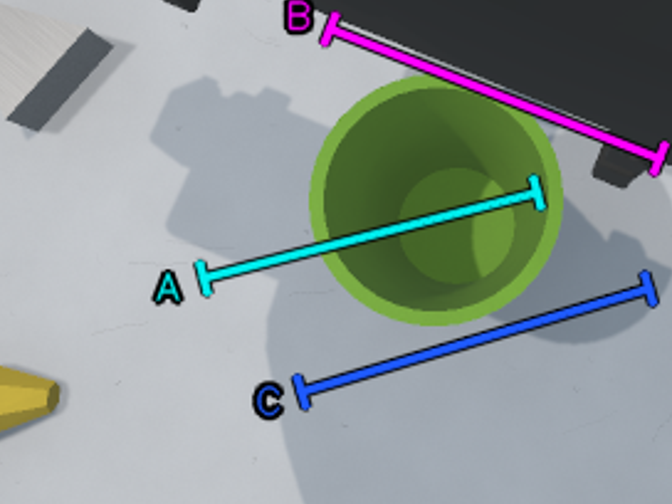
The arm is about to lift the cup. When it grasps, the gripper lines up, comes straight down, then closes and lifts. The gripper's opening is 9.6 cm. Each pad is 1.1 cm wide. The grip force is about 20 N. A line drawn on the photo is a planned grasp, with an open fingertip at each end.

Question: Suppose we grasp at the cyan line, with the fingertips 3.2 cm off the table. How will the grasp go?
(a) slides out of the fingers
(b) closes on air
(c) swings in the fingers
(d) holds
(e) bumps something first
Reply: e
